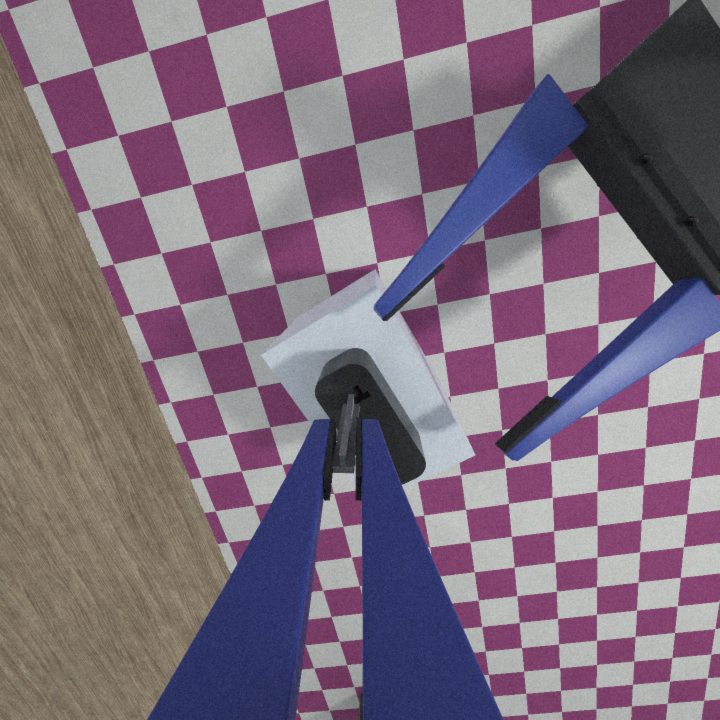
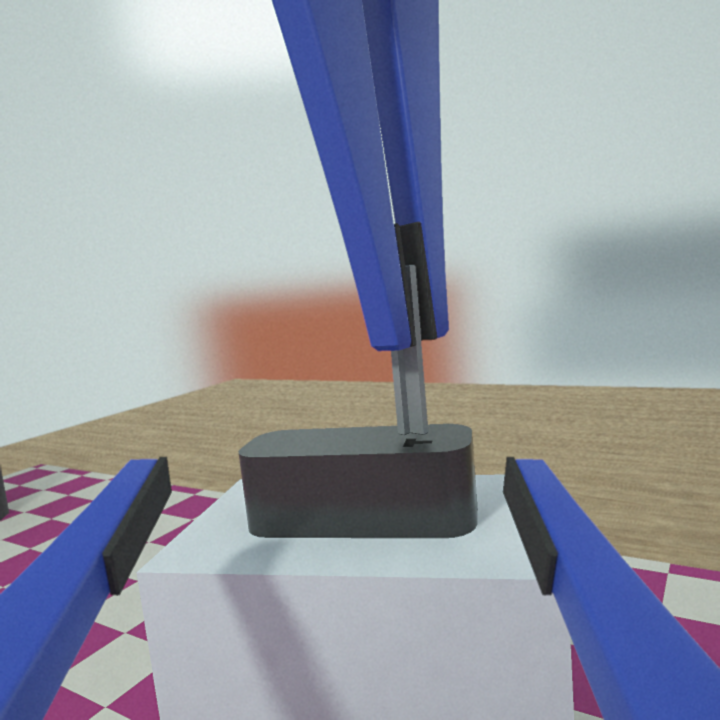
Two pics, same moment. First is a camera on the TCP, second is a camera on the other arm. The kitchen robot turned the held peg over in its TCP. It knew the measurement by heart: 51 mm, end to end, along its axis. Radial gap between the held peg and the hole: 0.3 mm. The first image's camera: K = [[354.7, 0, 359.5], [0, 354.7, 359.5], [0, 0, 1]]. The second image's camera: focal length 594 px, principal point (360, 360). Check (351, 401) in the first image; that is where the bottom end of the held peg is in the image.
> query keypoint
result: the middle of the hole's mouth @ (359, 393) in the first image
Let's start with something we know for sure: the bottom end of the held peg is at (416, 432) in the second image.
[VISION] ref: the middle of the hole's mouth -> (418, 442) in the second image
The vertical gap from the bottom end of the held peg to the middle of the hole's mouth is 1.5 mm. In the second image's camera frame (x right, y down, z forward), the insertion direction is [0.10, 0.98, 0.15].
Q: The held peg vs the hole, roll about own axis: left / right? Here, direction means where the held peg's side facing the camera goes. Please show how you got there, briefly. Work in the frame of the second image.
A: Across its tip, its midline runs from (406, 431) to (426, 434)
Matched to the hole, that would run from (403, 433) to (428, 432)
So it's rolled about 31° left
Final answer: Left

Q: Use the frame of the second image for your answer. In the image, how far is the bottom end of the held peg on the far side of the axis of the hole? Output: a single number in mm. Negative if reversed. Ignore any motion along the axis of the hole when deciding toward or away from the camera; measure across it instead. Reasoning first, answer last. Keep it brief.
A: The second image: tip at (416, 432), hole at (418, 442)
The first image: tip at (351, 401), hole at (359, 393)
Let g be the gap along the axis, d the offset away from the second image's camera, and s the offset to the right in the second image
s ≈ -0.4 mm
In the second image it looks 2.9 mm out along the axis: 0.96 g + 0.29 d = 2.9
In the first image it looks -3.5 mm across the axis (right is positive): -0.72 d - 0.69 s = -3.5
Solving: g = 1.4 mm, d = 5.2 mm
Final answer: +5.2

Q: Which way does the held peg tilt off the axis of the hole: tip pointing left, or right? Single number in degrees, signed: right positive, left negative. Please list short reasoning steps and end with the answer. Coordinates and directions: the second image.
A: Tip at (416, 432)
20 mm back along its center line: (410, 369)
If it were straight, that would be at (410, 369)
The difference has a component of 0.0 px left
At about 3.29 px/mm, that's 0.0 / 3.29 = 0.0 mm
Its tail end leans asin(0.0 / 20) = 0° that way
Final answer: 0
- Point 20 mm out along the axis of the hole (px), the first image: (357, 411)
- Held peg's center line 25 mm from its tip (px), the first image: (347, 426)
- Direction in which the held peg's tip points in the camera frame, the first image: [0.04, -0.32, 0.95]
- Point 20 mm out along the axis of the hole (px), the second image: (412, 377)
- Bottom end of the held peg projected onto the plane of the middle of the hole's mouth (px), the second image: (416, 437)
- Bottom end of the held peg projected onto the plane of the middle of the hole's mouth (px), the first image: (351, 399)

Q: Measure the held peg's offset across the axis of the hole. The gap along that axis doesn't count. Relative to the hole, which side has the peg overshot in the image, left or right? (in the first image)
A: Left
